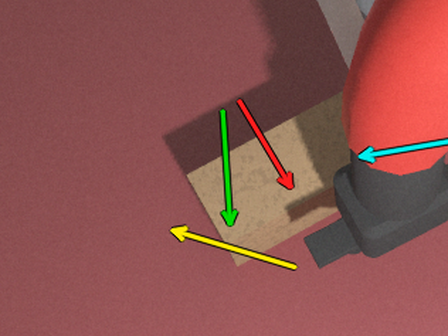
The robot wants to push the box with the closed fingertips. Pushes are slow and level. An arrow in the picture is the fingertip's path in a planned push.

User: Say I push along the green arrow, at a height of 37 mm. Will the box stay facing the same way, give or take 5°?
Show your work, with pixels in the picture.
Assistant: The push goes from (222, 111) to (230, 223).
In the picture, it goes mostly down.
The center of mass is at (288, 180). Projected to the push's height, it's at (286, 171).
The push's line passes left of the center of mass.
Pushing down, left of the center of mass, turns it counterclockwise.
Answer: No
